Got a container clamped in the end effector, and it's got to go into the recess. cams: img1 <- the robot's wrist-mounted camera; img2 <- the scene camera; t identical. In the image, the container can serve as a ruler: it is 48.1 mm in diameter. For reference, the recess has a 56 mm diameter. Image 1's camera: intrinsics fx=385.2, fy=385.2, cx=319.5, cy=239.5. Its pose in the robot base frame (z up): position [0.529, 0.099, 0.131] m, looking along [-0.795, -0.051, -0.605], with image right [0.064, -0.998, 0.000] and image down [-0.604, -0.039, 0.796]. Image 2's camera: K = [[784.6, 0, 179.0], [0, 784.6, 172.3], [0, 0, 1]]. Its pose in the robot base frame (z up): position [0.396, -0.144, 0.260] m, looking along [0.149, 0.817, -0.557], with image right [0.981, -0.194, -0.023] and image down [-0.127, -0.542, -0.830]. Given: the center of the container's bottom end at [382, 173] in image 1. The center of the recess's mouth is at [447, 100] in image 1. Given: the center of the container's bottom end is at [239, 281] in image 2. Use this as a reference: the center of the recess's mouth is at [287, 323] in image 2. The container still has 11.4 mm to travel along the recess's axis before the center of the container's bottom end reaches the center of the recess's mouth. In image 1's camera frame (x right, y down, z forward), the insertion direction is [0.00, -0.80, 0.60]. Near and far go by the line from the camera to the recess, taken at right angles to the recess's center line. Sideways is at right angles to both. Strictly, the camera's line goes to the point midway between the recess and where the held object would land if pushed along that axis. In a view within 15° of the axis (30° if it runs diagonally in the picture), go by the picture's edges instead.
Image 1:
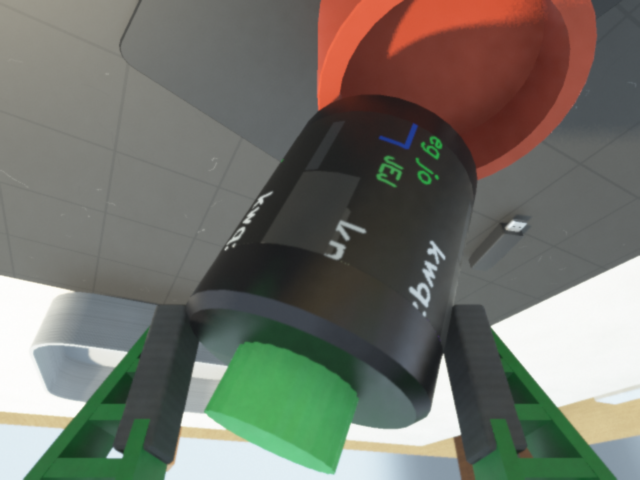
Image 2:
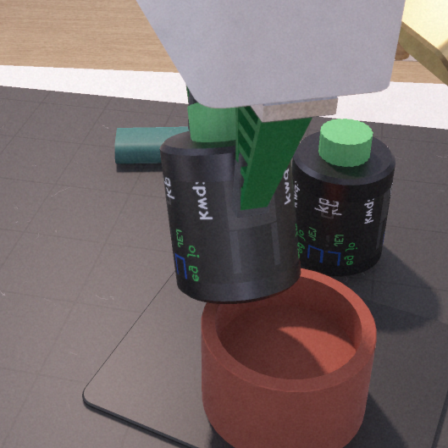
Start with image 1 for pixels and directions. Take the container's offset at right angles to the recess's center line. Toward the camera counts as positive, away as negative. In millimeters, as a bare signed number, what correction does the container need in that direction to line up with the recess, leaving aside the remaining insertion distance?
8.0

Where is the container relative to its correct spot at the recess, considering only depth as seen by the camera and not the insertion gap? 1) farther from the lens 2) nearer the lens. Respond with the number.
1

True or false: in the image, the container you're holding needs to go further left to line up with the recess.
False

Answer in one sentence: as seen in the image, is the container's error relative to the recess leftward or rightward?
Its error is leftward.

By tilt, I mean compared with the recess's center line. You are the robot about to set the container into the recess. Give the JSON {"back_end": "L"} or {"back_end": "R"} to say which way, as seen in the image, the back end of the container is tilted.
{"back_end": "L"}

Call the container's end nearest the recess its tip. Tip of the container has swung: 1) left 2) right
2

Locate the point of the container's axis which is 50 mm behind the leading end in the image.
[312, 337]

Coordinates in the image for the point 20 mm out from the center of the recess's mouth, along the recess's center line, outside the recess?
[465, 151]

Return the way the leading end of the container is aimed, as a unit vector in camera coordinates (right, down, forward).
[0.37, -0.74, 0.56]

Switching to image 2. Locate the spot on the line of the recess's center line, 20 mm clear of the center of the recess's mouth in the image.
[290, 283]

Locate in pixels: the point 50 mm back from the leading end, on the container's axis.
[225, 156]

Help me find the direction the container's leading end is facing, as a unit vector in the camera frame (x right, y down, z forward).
[0.12, 0.97, 0.22]

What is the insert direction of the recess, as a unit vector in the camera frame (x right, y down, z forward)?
[0.02, 0.83, 0.56]

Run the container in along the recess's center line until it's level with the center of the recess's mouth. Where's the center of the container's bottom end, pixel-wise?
[238, 302]

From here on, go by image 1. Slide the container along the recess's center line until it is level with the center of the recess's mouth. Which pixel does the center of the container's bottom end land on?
[379, 145]
